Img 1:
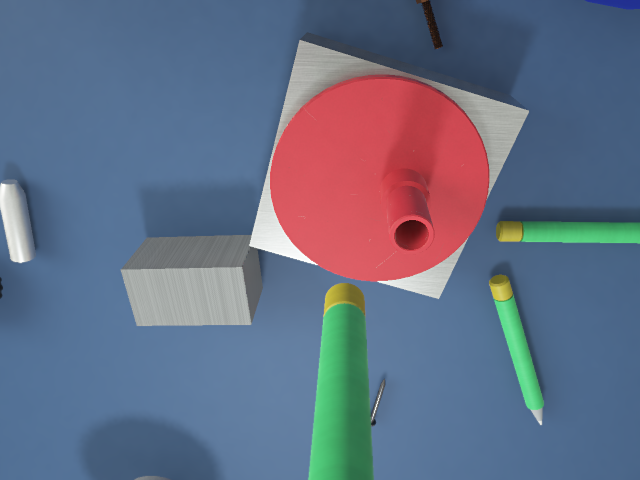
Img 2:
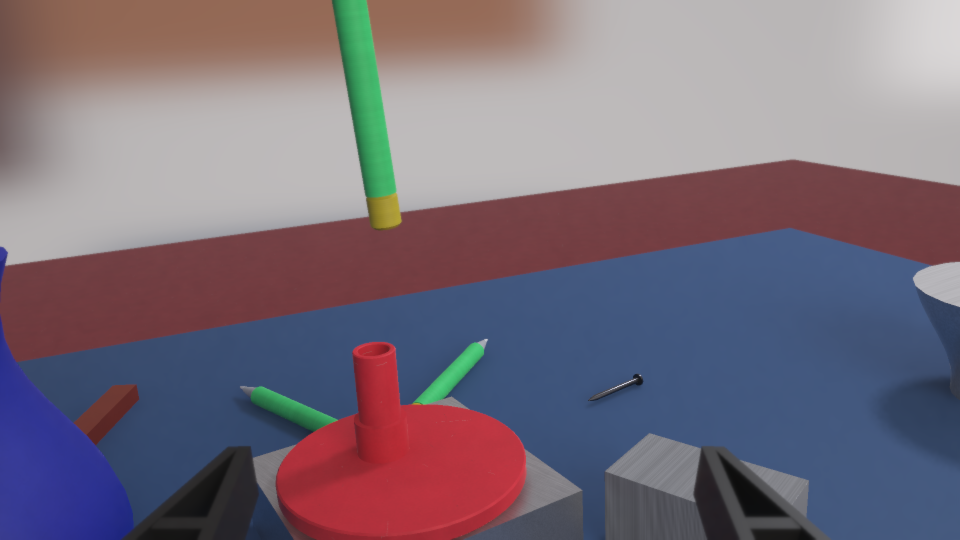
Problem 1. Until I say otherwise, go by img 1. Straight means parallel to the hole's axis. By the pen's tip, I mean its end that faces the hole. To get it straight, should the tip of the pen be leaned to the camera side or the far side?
Lean it 4° to the camera side.
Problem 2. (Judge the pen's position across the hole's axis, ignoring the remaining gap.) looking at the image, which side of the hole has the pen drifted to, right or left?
left
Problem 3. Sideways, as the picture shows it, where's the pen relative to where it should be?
Too far left
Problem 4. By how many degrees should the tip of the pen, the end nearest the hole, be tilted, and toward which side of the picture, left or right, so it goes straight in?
2° to the right
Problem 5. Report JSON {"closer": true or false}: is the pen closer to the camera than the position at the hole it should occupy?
{"closer": true}
